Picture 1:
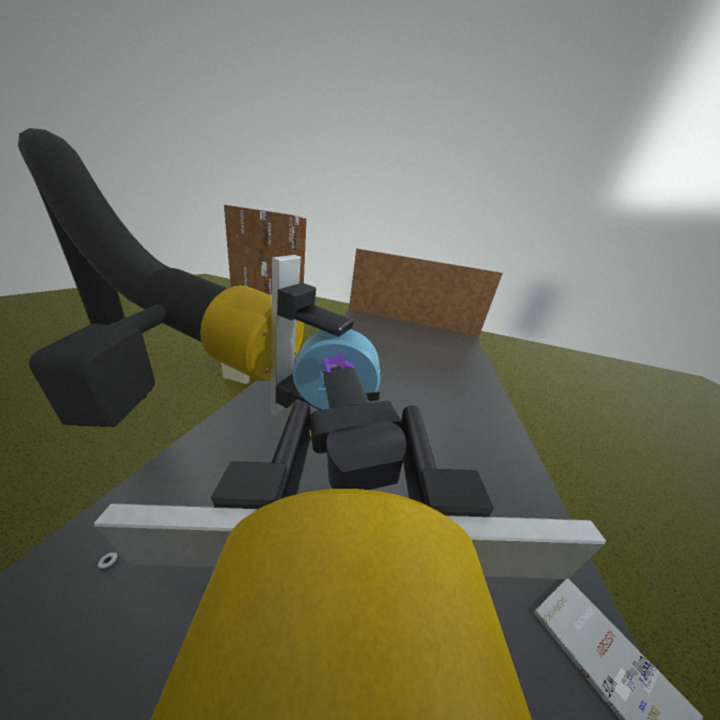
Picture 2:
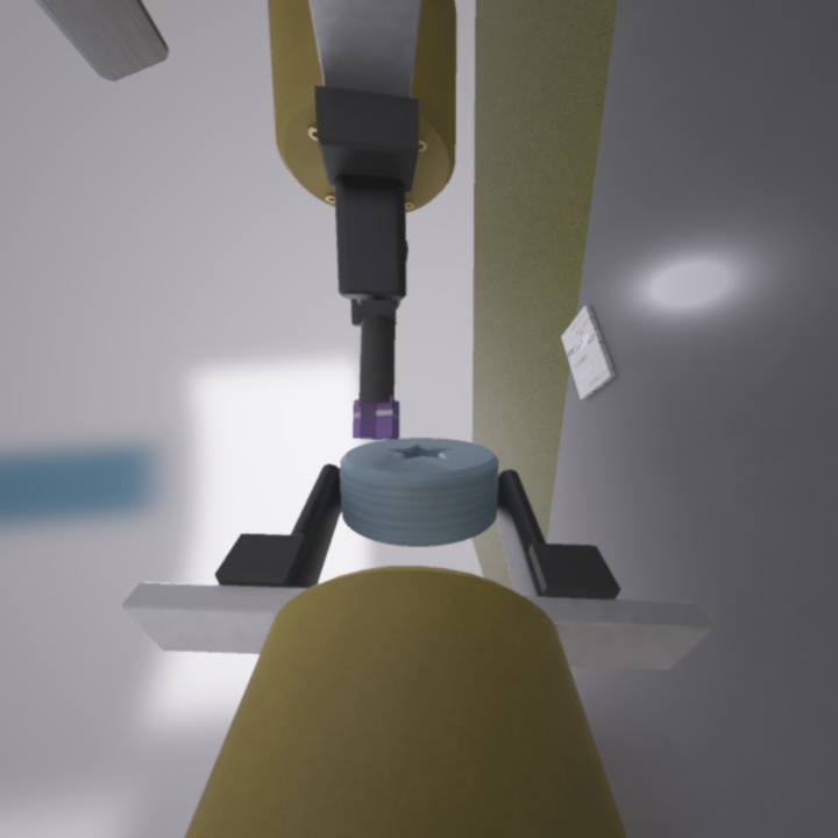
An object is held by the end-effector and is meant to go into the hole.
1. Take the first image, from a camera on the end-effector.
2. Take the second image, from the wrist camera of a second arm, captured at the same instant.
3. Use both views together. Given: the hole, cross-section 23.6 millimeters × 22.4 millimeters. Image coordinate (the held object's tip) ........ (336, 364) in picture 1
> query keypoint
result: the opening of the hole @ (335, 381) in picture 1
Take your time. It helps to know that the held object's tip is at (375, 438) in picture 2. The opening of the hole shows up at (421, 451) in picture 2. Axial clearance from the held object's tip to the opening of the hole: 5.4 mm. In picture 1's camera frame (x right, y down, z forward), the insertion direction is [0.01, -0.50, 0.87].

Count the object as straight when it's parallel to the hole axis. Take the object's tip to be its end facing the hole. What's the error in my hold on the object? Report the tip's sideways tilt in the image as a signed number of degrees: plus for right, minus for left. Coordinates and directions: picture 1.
-15°
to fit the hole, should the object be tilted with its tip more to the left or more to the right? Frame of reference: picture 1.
right
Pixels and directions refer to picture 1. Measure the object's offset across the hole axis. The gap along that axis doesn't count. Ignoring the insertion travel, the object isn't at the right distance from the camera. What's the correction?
Move it farther from the camera.
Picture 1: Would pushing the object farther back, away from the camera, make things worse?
No
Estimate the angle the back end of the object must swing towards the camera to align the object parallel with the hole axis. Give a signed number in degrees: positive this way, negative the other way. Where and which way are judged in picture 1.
0
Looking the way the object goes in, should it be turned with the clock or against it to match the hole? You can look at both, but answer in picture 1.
With it
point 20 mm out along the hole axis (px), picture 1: (332, 400)
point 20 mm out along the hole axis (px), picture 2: (421, 400)
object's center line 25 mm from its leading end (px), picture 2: (377, 376)
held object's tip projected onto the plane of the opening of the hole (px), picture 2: (376, 452)
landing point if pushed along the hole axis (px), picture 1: (337, 359)
